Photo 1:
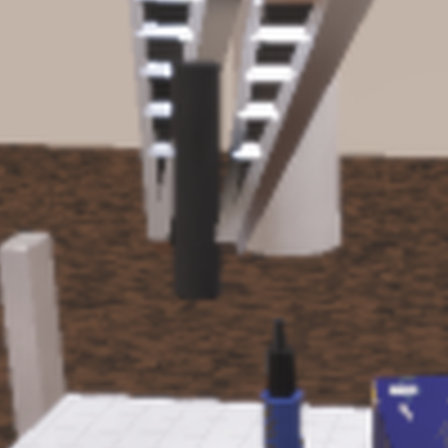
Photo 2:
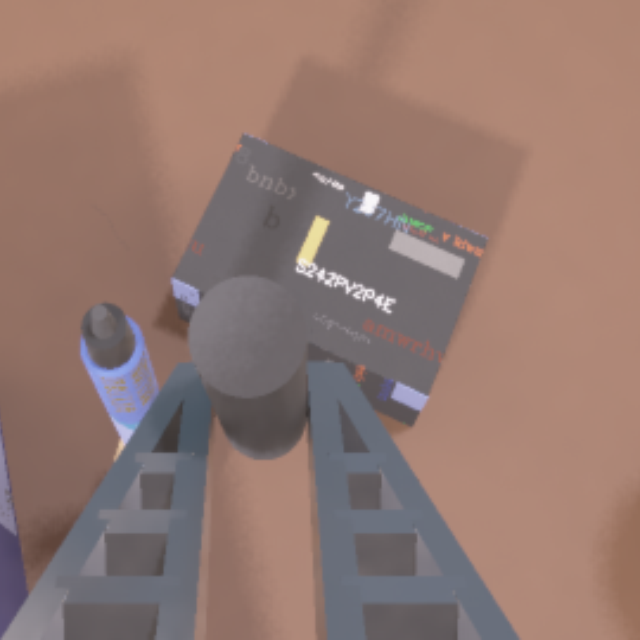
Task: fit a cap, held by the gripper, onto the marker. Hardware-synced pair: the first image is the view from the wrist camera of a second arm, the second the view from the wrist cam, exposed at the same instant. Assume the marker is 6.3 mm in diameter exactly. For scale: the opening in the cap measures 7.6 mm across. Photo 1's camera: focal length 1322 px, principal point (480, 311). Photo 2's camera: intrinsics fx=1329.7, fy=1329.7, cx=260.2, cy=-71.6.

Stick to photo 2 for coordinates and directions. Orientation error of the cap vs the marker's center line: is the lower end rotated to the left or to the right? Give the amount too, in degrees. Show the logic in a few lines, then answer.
Lower end at (264, 414)
30 mm back along its center line: (254, 370)
If it were straight, that would be at (265, 351)
The difference has a component of 10.3 px to the left
At about 10.7 px/mm, that's 10.3 / 10.7 = 1.0 mm
Its tail end leans asin(1.0 / 30) = 2° that way, so its lower end points to the right
So: Right, 2 deg

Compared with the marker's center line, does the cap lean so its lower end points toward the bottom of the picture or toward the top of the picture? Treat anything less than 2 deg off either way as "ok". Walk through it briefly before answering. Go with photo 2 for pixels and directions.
Lower end at (264, 414)
30 mm back along its center line: (254, 370)
If it were straight, that would be at (265, 351)
The difference has a component of 18.3 px toward the bottom of the picture
At about 10.97 px/mm, that's 18.3 / 10.97 = 1.7 mm
Its tail end leans asin(1.7 / 30) = 3° that way, so its lower end points toward the top of the picture
So: Up

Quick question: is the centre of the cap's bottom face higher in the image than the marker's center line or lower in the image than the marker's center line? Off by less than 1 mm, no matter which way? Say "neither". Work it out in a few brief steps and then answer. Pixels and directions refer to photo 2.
Lower end at (264, 414), marker at (98, 312)
Gap along the axis ≈ 0.4 mm
Pushed straight on, it lands at (264, 415)
Its miss has a component of 102.9 px toward the bottom of the picture
Scale that way ≈ 8.88 px/mm
Offset = 102.9 / 8.88 = 11.6 mm
So: Lower
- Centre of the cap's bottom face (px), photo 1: (197, 295)
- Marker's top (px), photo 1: (278, 319)
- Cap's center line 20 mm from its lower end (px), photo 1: (197, 198)
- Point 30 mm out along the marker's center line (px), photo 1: (273, 168)
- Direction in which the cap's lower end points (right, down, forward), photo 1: [-0.05, 0.96, 0.27]
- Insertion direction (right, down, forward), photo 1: [-0.01, 0.95, 0.32]
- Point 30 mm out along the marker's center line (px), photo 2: (67, 232)
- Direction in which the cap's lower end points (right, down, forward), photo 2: [0.03, 0.46, 0.89]
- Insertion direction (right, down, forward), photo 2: [0.00, 0.51, 0.86]
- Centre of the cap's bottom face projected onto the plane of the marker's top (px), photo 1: (197, 297)
